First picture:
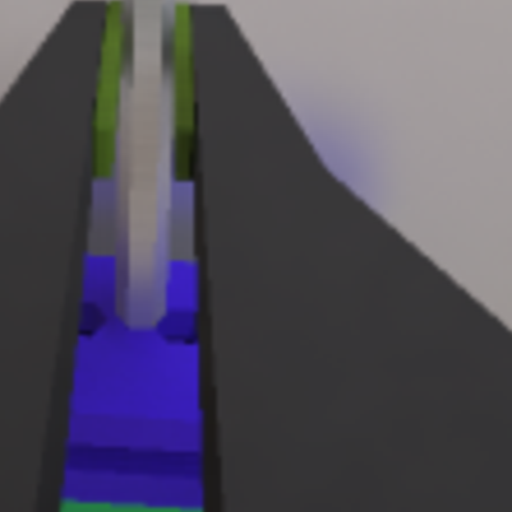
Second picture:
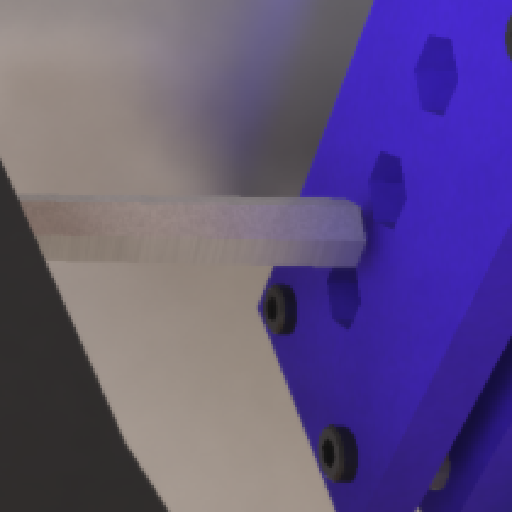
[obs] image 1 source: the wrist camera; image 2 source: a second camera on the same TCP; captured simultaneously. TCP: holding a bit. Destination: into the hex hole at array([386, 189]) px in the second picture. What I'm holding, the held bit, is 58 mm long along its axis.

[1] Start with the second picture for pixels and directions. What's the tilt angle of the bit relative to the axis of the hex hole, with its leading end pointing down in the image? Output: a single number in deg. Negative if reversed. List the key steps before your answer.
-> Leading end at (354, 232)
20 mm back along its center line: (116, 228)
If it were straight, that would be at (118, 219)
The difference has a component of 9.0 px down in the image
At about 11.25 px/mm, that's 9.0 / 11.25 = 0.8 mm
Its rear end leans asin(0.8 / 20) = 2° that way, so its leading end points up in the image
=> -2
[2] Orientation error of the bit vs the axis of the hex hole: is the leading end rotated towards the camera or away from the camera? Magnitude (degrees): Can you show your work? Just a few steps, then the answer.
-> If it were straight, the bit would be seen about 67° from end-on
It's seen about 69° from end-on
Its rear end leans 69 - 67 = 2° away from the camera, so its leading end points towards the camera
=> towards, 2°
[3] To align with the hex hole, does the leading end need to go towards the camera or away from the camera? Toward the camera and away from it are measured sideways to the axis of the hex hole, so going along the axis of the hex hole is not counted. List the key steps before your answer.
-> The second picture: leading end at (354, 232), hex hole at (386, 189)
The first picture: leading end at (140, 315), hex hole at (180, 325)
Let g be the gap along the axis, d the offset away from the second picture's camera, and s the offset downward in the second picture
s ≈ 3.8 mm
In the second picture it looks 2.4 mm out along the axis: 0.91 g + 0.41 d - 0.01 s = 2.4
In the first picture it looks -5.0 mm across the axis (right is positive): -0.72 d - 0.7 s = -5.0
Solving: g = 1.2 mm, d = 3.3 mm
=> towards
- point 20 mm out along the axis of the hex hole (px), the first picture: (194, 178)
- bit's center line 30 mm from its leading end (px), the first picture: (146, 88)
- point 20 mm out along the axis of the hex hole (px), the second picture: (144, 177)
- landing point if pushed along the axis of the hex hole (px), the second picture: (369, 233)
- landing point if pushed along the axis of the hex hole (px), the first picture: (139, 323)
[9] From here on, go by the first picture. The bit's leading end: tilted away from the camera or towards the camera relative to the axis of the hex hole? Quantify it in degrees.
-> 0°
